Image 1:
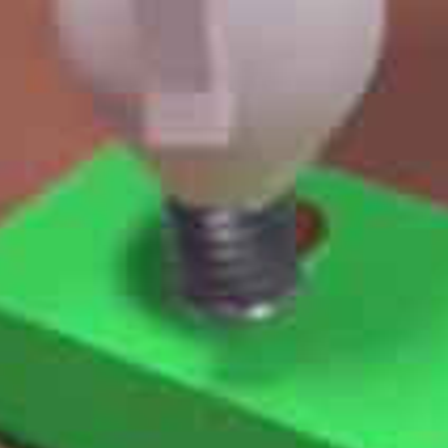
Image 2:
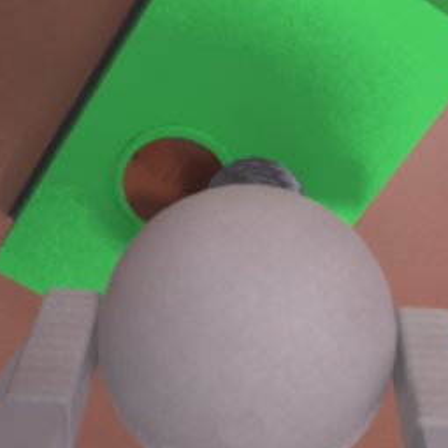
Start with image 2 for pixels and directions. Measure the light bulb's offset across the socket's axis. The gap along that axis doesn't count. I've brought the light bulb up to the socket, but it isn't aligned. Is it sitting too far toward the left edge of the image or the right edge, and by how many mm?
The right edge, 13 mm
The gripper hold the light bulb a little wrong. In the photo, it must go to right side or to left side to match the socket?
Left side
